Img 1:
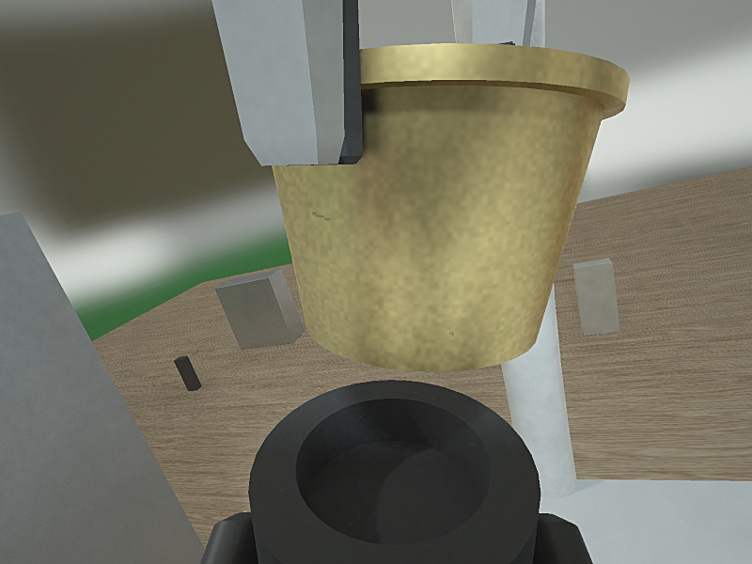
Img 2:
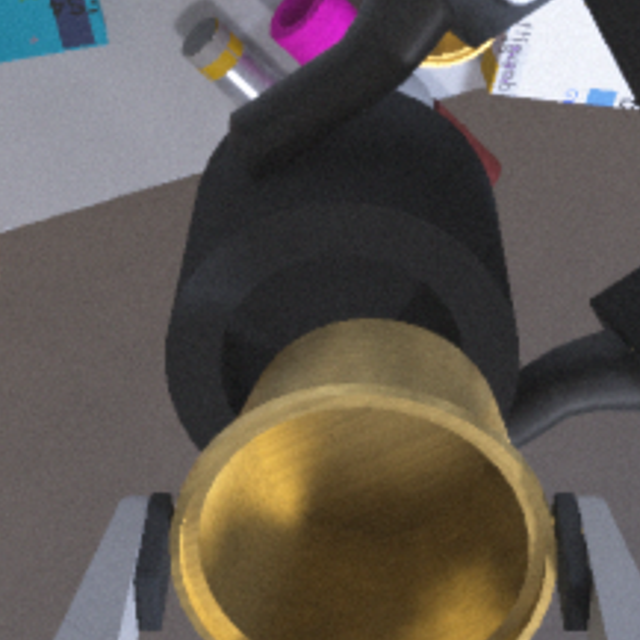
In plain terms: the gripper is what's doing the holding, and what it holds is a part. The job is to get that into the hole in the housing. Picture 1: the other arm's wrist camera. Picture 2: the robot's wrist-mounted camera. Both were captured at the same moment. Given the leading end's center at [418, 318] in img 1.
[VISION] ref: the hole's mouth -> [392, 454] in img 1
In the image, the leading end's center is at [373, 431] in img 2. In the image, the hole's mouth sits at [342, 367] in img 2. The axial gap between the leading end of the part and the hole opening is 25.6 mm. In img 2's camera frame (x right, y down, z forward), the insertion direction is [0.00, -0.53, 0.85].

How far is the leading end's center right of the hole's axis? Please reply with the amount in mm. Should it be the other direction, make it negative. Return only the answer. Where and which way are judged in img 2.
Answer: 3.5

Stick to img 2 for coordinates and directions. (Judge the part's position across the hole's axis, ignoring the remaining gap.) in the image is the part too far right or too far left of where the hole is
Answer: too far right

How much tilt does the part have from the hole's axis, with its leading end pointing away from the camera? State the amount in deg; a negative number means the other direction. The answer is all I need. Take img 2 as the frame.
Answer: 0

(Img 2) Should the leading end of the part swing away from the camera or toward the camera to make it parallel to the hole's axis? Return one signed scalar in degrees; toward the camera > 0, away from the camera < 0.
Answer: 0

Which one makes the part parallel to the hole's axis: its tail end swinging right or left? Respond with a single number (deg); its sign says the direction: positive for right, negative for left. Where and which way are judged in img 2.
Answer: 3

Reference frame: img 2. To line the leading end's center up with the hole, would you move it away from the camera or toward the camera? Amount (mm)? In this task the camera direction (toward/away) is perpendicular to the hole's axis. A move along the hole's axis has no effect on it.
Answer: Away, 6.1 mm

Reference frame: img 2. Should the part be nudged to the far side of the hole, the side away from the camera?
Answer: Yes

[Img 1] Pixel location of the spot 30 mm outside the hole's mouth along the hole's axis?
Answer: [389, 270]

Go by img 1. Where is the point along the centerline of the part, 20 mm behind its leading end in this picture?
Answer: [423, 145]

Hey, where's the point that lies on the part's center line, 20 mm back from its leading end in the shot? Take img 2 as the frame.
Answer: [364, 537]

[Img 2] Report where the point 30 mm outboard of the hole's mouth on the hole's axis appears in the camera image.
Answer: [339, 502]

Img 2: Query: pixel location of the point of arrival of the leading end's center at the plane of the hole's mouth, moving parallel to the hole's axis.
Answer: [372, 322]

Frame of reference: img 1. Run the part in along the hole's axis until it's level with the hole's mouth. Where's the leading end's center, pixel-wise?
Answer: [417, 486]

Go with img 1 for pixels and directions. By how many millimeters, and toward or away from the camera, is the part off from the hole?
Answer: 6.0 mm toward the camera.
